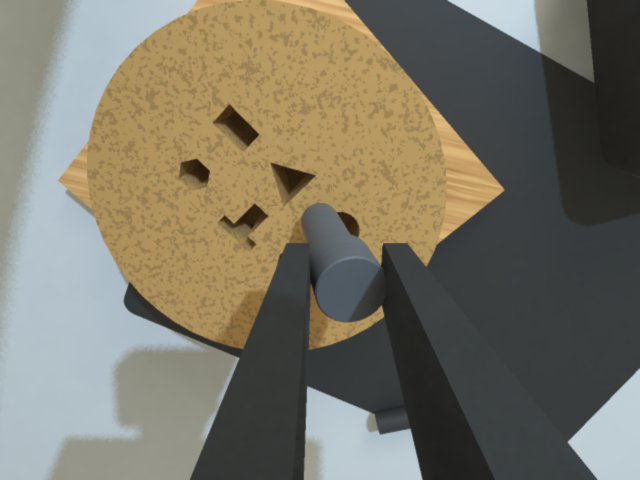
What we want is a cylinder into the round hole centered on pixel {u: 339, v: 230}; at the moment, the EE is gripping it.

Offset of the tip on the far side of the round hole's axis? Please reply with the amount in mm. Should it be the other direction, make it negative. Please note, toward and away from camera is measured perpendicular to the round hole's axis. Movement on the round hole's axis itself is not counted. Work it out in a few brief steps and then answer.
Tip at (318, 219), round hole at (339, 230)
Gap along the axis ≈ 6.4 mm
Pushed straight in, it lands at (319, 214)
Its miss has a component of 14.8 px closer to the camera
Scale that way ≈ 2.28 px/mm
Offset = 14.8 / 2.28 = 6.5 mm
So: -6.5

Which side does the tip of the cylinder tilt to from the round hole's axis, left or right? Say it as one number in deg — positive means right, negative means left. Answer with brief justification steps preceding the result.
Tip at (318, 219)
50 mm back along its center line: (345, 276)
If it were straight, that would be at (309, 276)
The difference has a component of 35.4 px right
At about 3.5 px/mm, that's 35.4 / 3.5 = 10.1 mm
Its tail end leans asin(10.1 / 50) = 12° that way, so its tip points left
So: -12

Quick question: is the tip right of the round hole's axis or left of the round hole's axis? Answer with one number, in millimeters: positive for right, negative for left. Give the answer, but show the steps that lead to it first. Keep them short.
Tip at (318, 219), round hole at (339, 230)
Gap along the axis ≈ 6.4 mm
Pushed straight in, it lands at (319, 214)
Its miss has a component of 21.1 px left
Scale that way ≈ 2.41 px/mm
Offset = 21.1 / 2.41 = 8.8 mm
So: -8.8
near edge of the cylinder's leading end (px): (319, 206)
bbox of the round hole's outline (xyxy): [319, 211, 359, 249]
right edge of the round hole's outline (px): (359, 232)
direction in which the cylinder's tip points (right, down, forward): [-0.15, -0.37, 0.92]
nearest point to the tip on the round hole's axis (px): (339, 236)
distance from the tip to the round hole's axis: 10.9 mm
